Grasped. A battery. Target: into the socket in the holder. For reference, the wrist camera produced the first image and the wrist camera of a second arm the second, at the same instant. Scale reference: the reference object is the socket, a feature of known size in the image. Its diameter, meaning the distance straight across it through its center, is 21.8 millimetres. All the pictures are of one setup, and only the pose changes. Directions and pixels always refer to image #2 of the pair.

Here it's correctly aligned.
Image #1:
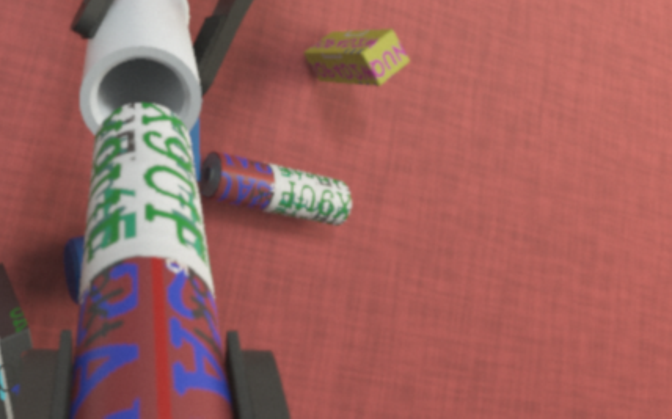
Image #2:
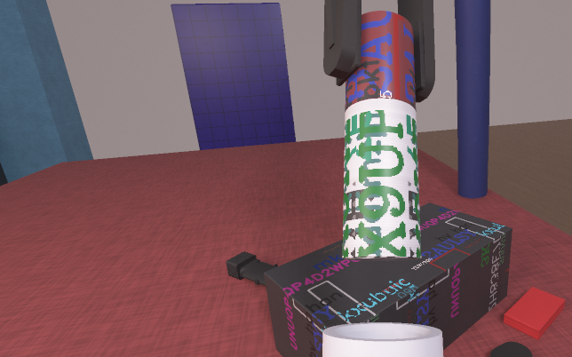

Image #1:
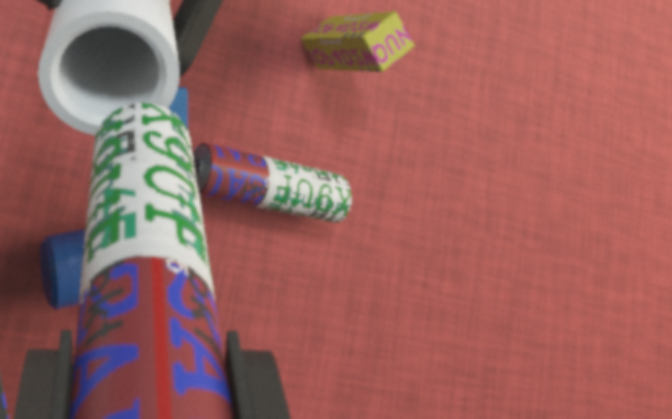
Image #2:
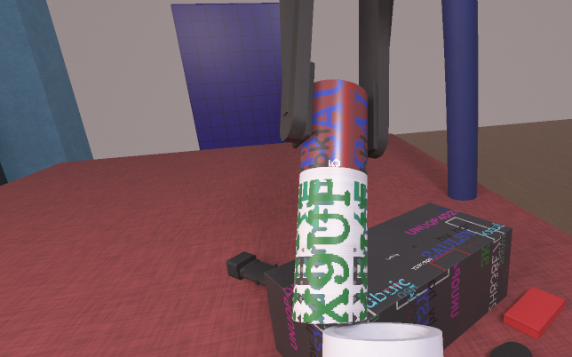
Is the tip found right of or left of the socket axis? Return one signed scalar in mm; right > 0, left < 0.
-14.0
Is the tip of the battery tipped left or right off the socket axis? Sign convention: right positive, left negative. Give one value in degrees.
0
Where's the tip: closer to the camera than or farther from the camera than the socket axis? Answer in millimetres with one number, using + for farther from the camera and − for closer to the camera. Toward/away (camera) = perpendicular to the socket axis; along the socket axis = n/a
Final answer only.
10.5

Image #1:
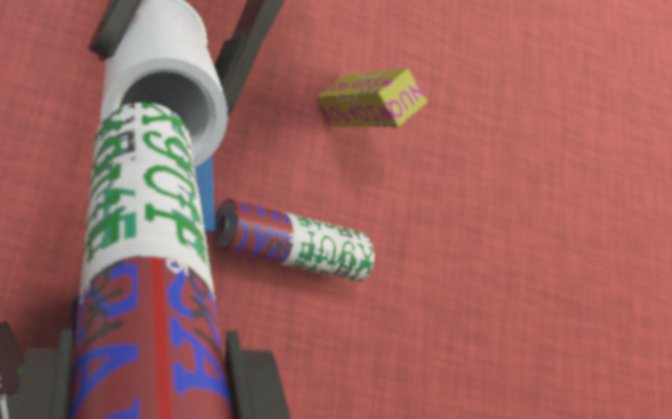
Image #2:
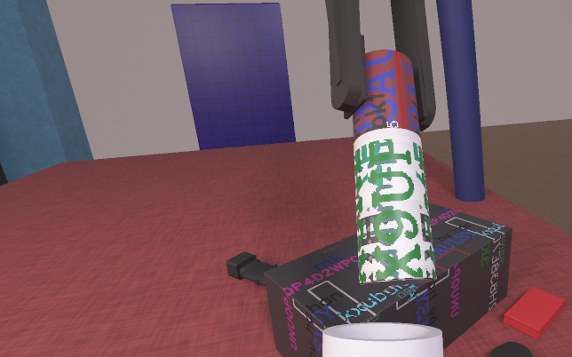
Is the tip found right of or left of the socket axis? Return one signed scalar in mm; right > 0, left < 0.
4.3
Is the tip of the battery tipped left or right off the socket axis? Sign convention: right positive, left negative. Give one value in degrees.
3
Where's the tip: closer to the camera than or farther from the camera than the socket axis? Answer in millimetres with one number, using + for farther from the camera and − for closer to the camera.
3.6
